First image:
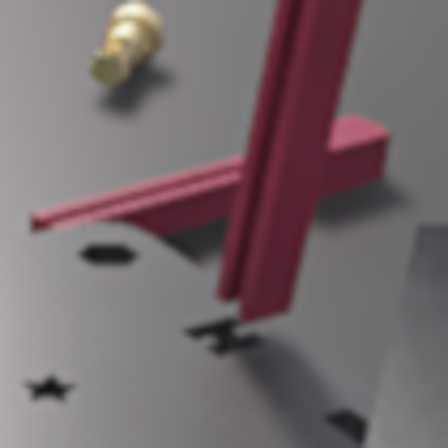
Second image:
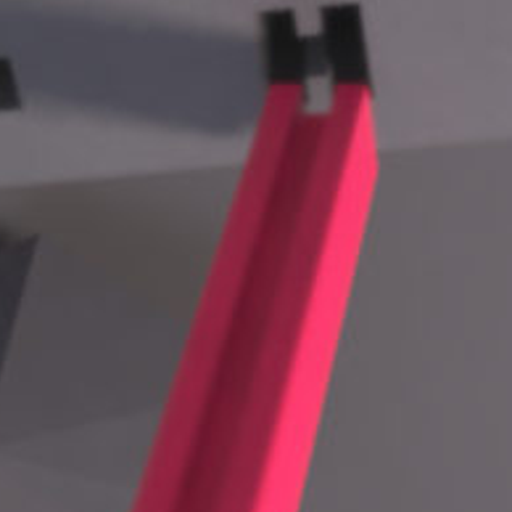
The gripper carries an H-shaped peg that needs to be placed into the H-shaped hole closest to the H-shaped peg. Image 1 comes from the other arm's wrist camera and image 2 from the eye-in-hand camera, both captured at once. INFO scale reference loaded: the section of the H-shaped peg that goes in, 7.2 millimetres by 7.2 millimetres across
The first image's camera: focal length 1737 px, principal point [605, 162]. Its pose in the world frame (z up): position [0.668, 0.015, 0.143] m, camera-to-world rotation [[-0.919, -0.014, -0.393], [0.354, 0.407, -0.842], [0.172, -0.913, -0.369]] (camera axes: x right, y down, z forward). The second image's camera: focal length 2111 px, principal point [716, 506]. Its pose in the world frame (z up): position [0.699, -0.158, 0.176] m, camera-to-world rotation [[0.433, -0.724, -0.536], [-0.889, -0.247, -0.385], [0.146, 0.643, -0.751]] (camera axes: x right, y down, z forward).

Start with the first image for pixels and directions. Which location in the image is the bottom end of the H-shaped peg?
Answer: [252, 304]
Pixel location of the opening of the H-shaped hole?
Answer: [225, 336]
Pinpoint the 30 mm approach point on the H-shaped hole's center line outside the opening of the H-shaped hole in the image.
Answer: [247, 123]
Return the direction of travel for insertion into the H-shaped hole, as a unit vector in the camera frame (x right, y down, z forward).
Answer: [-0.17, 0.91, 0.37]
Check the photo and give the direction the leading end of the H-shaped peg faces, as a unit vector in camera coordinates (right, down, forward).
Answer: [-0.27, 0.85, 0.46]
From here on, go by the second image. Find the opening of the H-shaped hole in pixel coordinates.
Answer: [313, 55]
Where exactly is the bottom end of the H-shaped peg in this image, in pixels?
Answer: [324, 127]
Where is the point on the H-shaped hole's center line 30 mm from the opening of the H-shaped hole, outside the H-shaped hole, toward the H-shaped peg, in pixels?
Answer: [314, 280]
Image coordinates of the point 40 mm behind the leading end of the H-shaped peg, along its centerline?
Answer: [230, 462]
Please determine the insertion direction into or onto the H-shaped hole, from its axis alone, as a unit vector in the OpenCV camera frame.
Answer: [-0.15, -0.64, 0.75]
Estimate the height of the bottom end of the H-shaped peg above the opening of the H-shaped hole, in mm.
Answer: 3.5 mm
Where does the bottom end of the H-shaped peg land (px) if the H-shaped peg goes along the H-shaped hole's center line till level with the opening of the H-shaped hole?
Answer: [324, 104]
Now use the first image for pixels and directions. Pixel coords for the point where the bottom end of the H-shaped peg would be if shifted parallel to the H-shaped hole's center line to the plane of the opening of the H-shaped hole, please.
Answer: [250, 327]
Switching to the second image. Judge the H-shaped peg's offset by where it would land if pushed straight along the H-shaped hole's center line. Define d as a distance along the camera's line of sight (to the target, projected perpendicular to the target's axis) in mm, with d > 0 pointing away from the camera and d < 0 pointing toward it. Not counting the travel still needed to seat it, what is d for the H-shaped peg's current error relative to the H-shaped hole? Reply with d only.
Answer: 4.1
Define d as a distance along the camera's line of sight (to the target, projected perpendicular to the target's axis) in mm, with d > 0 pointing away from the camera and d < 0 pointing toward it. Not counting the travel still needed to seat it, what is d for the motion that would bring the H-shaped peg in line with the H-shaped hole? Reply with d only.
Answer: -4.1
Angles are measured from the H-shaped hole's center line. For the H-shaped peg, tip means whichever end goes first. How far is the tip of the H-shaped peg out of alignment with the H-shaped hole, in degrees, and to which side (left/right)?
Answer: 9 degrees, right
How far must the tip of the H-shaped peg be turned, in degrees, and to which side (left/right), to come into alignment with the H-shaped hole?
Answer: 9 degrees, left
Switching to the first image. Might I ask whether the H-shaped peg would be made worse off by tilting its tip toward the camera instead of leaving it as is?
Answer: No
